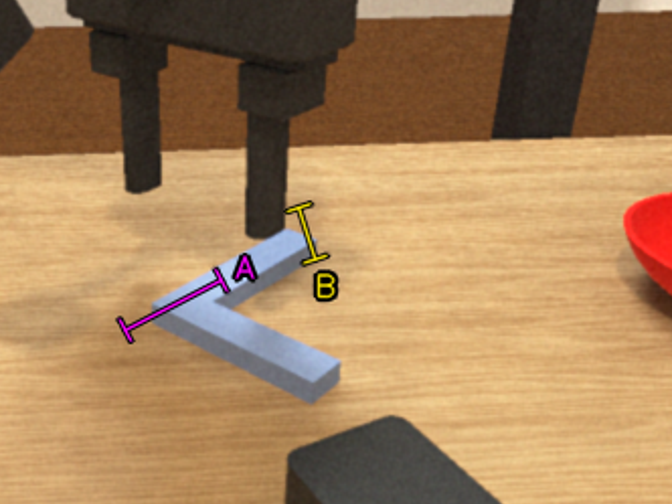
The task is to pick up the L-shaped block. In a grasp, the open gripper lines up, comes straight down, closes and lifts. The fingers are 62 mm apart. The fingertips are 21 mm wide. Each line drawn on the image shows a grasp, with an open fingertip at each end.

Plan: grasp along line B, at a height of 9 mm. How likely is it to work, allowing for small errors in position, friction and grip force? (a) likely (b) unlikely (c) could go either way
b
